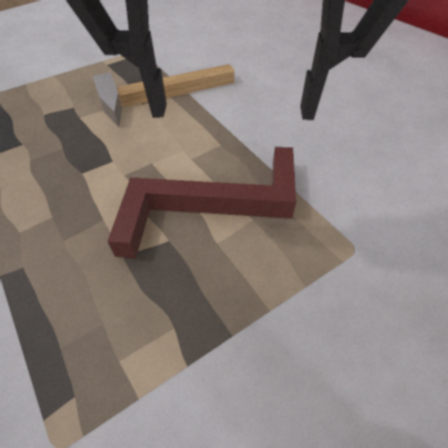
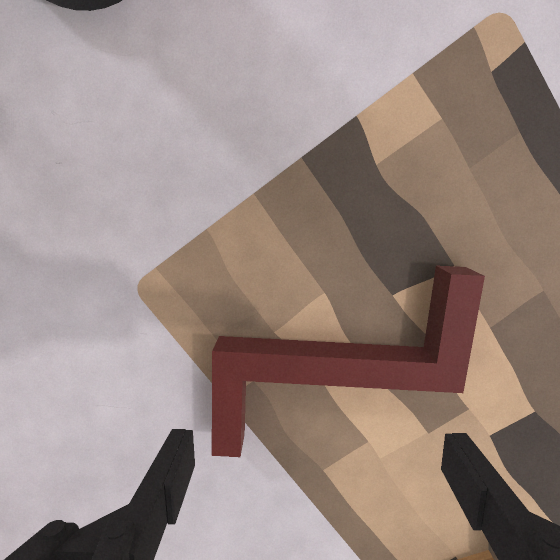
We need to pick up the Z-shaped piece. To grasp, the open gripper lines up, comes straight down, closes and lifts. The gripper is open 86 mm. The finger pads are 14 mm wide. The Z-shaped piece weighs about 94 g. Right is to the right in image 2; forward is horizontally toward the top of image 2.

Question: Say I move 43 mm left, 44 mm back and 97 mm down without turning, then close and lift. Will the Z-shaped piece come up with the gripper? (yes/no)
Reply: yes
